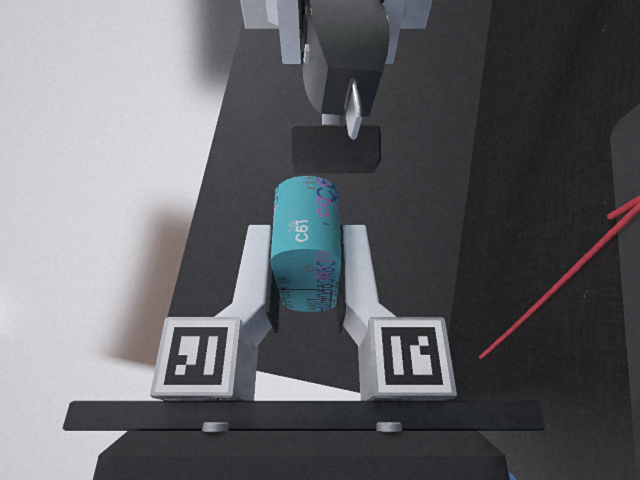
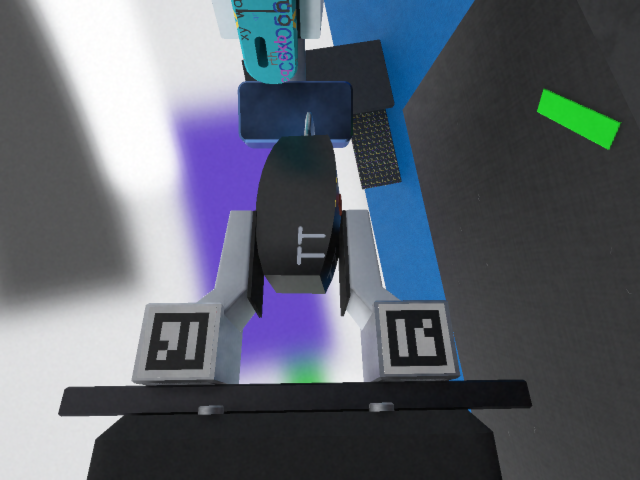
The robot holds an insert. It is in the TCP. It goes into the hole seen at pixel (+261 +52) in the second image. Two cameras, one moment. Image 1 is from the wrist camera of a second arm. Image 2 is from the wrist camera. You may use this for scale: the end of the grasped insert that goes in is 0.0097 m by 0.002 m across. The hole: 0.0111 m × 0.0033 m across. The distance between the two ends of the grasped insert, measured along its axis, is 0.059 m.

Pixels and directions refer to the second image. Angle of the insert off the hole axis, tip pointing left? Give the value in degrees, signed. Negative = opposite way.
-4

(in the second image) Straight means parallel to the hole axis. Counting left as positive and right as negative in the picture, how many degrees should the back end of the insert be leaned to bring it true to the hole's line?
-4°

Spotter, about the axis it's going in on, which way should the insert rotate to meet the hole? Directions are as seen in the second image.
Clockwise
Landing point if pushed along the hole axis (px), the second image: (310, 95)
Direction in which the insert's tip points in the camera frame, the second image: [0.05, -0.89, 0.44]
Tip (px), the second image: (310, 120)

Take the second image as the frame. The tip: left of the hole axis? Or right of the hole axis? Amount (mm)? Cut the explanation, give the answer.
16.5 mm right
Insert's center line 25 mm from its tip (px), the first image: (345, 67)

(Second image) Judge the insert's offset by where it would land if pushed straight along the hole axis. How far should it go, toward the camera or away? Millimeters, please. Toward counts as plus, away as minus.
+16.0 mm
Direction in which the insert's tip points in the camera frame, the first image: [0.07, 0.85, -0.51]

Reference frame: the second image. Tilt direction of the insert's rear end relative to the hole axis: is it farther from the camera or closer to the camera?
Closer

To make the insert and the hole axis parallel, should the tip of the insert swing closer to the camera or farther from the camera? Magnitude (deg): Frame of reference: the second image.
3° closer
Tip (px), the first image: (356, 128)
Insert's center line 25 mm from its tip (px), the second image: (305, 180)

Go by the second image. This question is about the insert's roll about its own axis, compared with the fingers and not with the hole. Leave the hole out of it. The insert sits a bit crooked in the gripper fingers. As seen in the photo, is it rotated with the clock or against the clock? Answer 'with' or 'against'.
against

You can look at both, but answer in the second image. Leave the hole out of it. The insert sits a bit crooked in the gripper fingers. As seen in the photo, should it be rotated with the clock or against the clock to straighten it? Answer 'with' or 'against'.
with
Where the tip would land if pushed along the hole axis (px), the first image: (358, 162)
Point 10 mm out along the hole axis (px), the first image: (300, 174)
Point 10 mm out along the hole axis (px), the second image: (260, 77)
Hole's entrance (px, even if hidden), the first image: (299, 202)

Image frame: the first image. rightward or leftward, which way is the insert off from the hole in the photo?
rightward
